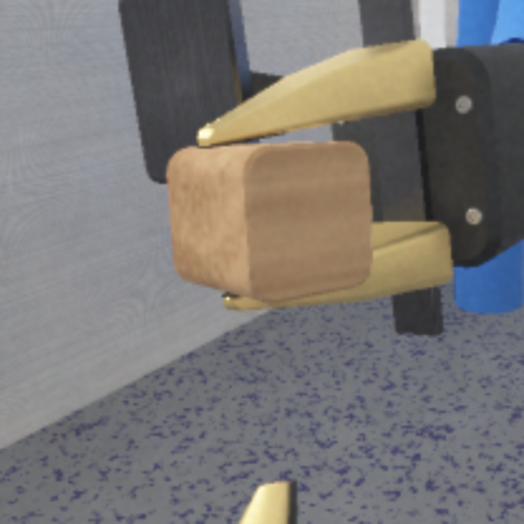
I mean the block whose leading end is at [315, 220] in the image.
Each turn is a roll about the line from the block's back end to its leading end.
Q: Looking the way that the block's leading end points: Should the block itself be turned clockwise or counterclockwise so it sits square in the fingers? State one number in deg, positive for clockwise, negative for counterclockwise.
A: 5
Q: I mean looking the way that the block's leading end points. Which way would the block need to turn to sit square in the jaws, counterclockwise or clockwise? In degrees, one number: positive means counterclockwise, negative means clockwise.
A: -5
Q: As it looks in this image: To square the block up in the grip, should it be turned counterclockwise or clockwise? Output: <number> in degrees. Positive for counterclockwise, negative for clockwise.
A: 5
